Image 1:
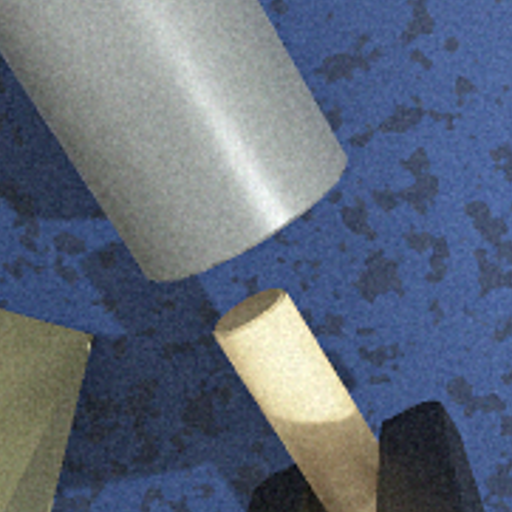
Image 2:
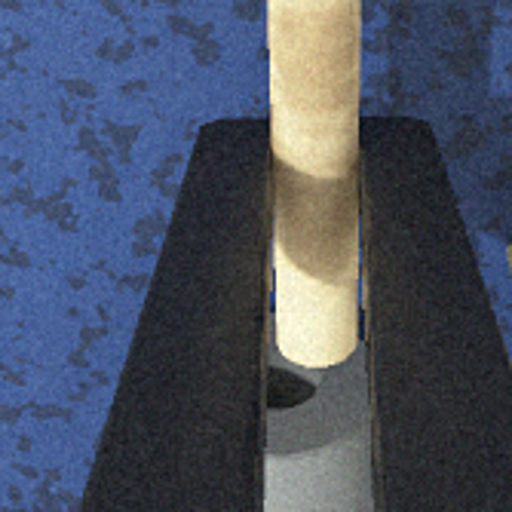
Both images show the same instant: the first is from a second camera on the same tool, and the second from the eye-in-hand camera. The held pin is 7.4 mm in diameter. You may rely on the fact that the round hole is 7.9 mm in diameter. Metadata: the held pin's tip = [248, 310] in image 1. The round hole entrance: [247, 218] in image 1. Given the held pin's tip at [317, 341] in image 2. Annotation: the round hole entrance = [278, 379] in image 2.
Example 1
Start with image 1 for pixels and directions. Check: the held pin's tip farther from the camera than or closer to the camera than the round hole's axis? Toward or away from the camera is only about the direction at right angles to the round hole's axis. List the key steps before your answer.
Image 1: tip at [248, 310], round hole at [247, 218]
Image 2: tip at [317, 341], round hole at [278, 379]
Let g be the gap along the axis, d the offset away from image 1's camera, and s the offset to the right in image 1
s ≈ -4.2 mm
In image 1 it looks 6.8 mm out along the axis: 0.97 g - 0.22 d = 6.8
In image 2 it looks 3.3 mm out along the axis: 0.72 g + 0.66 d + 0.2 s = 3.3
Solving: g = 6.8 mm, d = -1.1 mm
=> closer
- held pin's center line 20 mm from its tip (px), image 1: [358, 487]
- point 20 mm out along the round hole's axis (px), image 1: [359, 402]
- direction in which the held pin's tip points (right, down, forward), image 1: [-0.48, -0.80, -0.35]
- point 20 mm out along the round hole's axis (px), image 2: [273, 211]
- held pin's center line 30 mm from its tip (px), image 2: [314, 62]
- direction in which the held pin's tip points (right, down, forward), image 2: [0.00, 0.86, 0.51]
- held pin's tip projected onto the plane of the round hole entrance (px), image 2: [317, 395]
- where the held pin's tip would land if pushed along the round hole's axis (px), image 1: [207, 246]

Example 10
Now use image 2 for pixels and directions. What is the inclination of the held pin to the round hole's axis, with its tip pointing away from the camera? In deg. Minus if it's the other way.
0
